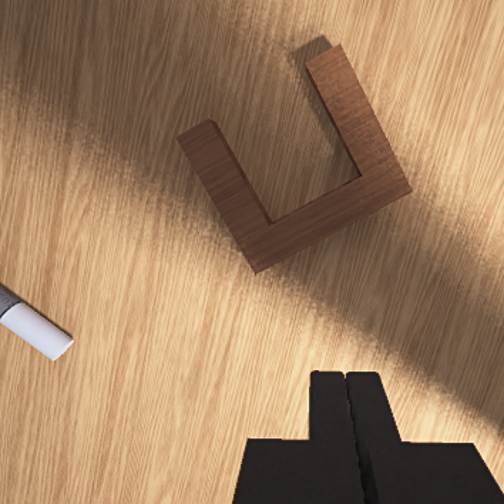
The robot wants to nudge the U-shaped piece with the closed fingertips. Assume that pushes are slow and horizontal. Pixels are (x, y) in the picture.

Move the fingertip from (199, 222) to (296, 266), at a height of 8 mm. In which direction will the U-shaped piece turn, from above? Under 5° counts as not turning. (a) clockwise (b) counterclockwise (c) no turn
b
